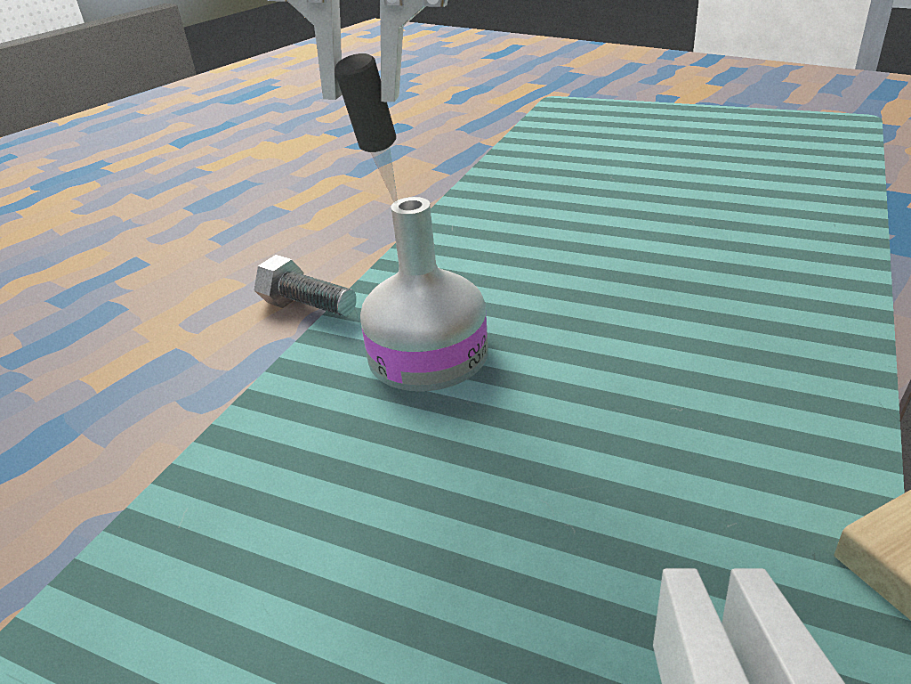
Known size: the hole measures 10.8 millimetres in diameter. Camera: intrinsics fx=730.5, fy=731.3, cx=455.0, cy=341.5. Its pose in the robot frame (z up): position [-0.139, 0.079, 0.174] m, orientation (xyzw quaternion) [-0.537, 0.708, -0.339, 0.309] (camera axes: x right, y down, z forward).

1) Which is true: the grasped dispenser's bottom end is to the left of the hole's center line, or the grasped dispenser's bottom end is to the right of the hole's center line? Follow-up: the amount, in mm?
6.3 mm left

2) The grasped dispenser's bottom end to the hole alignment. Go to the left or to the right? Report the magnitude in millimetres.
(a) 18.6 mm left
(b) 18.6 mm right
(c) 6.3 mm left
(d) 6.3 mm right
d

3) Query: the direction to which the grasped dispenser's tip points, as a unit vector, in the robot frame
[0.14, -0.16, -0.98]

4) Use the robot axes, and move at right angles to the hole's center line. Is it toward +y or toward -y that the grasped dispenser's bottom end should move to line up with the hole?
-y

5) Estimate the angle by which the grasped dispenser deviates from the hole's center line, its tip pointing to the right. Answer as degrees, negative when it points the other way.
8

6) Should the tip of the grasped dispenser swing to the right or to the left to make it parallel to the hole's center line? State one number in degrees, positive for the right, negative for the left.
-8

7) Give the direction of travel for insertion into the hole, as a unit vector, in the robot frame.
[0.00, 0.00, -1.00]

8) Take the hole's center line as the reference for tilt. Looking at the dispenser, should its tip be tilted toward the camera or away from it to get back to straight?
toward

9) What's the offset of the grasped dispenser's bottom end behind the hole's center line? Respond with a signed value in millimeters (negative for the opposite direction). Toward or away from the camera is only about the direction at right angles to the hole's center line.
1.3

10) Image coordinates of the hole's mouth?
(410, 205)

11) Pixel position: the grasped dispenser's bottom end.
(395, 202)

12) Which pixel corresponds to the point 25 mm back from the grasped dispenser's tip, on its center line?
(381, 154)

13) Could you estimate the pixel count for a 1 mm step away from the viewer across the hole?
0.9

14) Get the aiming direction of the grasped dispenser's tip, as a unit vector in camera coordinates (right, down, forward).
[0.19, 0.69, 0.70]

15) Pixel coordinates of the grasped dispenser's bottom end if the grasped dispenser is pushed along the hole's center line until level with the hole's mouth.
(396, 205)

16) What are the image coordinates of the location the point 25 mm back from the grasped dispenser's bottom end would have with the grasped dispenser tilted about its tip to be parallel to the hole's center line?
(388, 148)
